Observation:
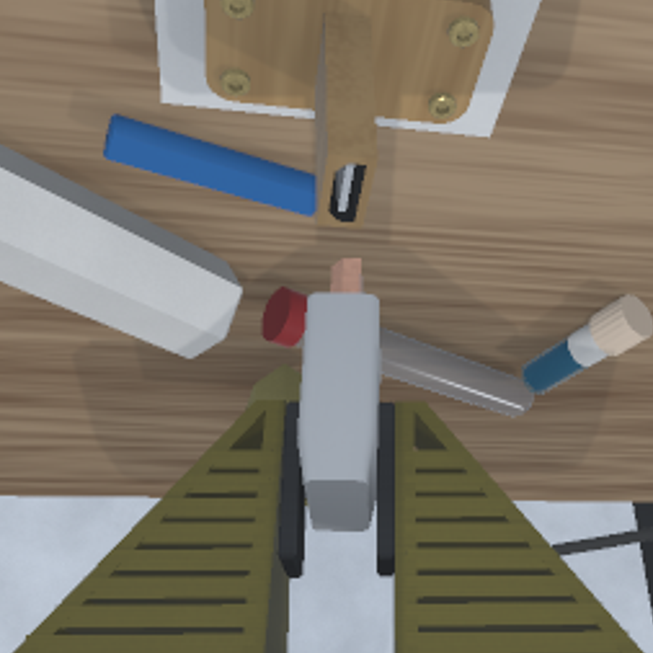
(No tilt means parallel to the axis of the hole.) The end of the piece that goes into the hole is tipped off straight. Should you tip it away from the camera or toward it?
toward

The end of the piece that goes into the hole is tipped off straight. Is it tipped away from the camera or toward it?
away

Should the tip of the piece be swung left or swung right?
It should be swung left.

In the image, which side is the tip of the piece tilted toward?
Right

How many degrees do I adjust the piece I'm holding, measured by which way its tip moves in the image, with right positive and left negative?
-3°

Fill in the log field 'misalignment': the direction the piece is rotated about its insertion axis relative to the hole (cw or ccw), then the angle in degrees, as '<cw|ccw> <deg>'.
ccw 10

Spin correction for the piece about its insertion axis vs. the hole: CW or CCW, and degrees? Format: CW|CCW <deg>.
CW 10
